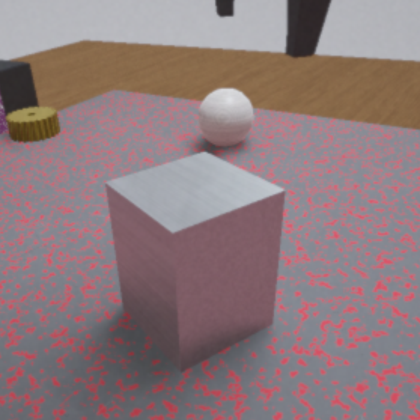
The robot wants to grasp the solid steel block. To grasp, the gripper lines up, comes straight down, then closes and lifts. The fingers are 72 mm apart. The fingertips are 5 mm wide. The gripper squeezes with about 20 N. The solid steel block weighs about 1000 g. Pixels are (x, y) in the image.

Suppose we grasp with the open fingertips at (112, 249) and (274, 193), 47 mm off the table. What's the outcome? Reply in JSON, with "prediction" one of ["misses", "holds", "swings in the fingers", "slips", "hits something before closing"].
{"prediction": "holds"}
